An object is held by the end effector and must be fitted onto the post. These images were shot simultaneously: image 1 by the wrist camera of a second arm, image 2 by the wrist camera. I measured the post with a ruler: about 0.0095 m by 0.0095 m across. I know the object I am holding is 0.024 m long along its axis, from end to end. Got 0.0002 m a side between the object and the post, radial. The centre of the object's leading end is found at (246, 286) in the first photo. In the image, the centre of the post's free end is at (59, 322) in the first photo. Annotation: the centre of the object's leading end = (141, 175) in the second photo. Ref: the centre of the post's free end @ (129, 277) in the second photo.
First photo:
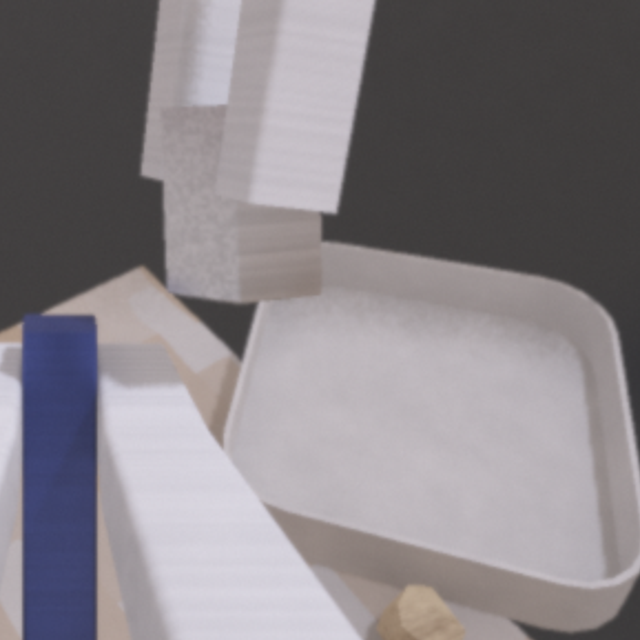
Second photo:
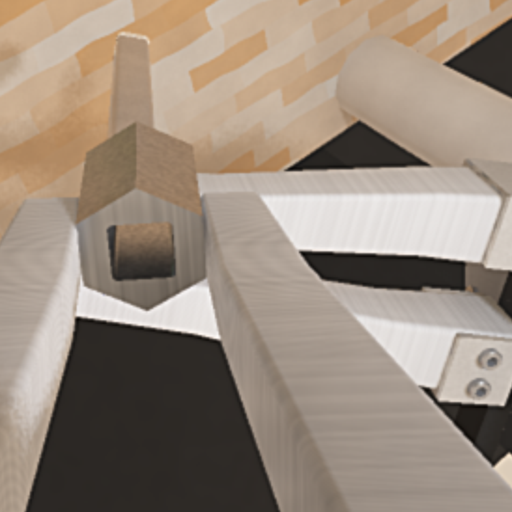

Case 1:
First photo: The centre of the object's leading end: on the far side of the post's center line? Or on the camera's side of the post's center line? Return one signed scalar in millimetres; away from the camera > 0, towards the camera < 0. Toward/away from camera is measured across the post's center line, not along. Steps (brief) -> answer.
The first photo: leading end at (246, 286), post at (59, 322)
The second photo: leading end at (141, 175), post at (129, 277)
Let g be the gap along the axis, d the offset away from the first photo's camera, and s the offset to the right in the first photo
s ≈ 24.1 mm
In the first photo it looks 4.7 mm out along the axis: 0.97 g + 0.23 d - 0.02 s = 4.7
In the second photo it looks 2.1 mm across the axis (right is positive): -0.96 d + 0.27 s = 2.1
Solving: g = 4.3 mm, d = 4.6 mm
Answer: 4.6
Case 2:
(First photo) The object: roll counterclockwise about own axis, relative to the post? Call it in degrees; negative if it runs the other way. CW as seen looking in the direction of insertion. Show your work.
Across its leading end, its midline runs from (172, 293) to (316, 278)
Matched to the post, that would run from (167, 289) to (324, 282)
So it's rolled about 15° counterclockwise
Answer: 15
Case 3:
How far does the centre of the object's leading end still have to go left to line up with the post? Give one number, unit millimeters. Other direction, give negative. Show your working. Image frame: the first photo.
Leading end at (246, 286), post at (59, 322)
Gap along the axis ≈ 4.4 mm
Pushed straight on, it lands at (245, 319)
Its miss has a component of 185.9 px right
Scale that way ≈ 7.73 px/mm
Offset = 185.9 / 7.73 = 24.0 mm
Answer: 24.0
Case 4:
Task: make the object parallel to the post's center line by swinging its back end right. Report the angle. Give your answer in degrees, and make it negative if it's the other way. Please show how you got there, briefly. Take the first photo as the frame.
Leading end at (246, 286)
10 mm back along its center line: (243, 209)
If it were straight, that would be at (247, 209)
The difference has a component of 3.5 px left
At about 7.81 px/mm, that's 3.5 / 7.81 = 0.4 mm
Its back end leans asin(0.4 / 10) = 2° that way, so its leading end points right
Answer: 2
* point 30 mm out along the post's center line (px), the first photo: (59, 88)
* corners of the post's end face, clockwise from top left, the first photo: (24, 314), (95, 314), (98, 331), (21, 331)
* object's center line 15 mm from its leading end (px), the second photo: (141, 220)
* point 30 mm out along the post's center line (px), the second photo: (128, 387)
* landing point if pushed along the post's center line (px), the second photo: (141, 164)
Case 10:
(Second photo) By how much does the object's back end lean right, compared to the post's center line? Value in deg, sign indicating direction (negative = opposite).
-1
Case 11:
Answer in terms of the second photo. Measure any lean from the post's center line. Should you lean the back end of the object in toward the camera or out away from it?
toward
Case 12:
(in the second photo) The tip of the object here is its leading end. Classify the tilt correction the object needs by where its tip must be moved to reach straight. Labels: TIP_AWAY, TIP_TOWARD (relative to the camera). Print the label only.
TIP_AWAY
